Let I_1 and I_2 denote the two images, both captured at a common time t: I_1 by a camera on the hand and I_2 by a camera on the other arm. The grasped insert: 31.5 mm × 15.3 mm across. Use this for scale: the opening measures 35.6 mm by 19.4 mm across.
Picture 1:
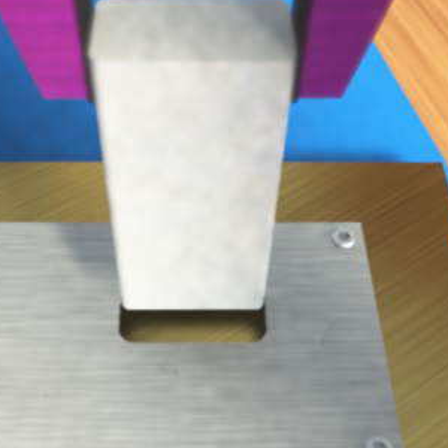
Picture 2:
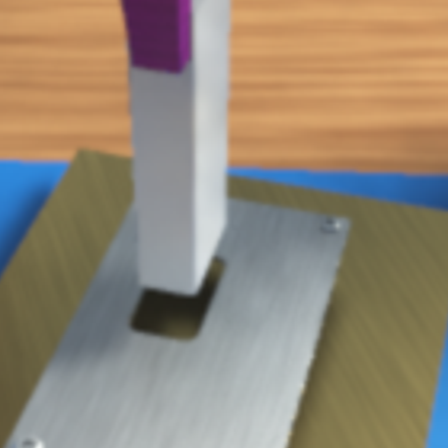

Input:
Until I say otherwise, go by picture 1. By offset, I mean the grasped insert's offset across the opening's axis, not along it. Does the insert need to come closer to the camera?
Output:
No.
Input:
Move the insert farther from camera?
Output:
Yes
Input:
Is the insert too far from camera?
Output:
No
